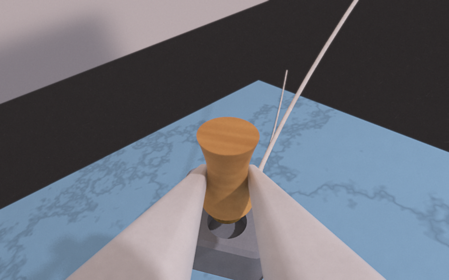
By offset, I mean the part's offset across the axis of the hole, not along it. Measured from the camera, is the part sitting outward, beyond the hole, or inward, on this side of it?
Outward
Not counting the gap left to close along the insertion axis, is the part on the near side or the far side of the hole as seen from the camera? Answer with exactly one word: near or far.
far
